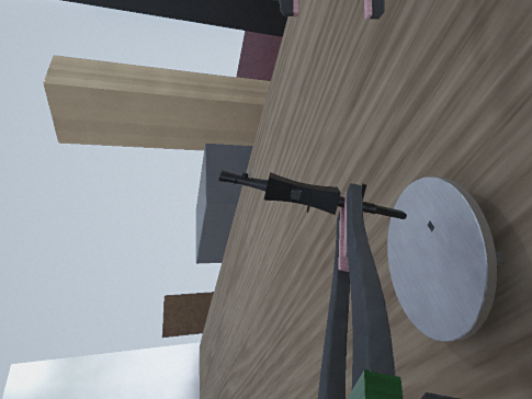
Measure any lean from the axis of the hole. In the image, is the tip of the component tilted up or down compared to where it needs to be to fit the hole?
down

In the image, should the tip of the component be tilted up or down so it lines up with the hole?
up

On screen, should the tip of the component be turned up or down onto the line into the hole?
up

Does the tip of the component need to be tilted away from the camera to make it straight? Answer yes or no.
yes

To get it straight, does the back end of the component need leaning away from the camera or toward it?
Toward the camera

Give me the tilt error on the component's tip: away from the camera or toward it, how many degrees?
Toward the camera, 12°

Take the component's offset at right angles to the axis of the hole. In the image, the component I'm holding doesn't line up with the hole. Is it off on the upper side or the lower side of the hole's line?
upper

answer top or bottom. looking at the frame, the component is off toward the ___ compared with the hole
top

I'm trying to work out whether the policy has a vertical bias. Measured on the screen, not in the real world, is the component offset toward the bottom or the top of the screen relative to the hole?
Top

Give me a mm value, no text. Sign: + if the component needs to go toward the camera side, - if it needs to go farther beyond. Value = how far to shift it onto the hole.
1.3

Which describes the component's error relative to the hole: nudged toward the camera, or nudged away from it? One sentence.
It's nudged away from the camera.
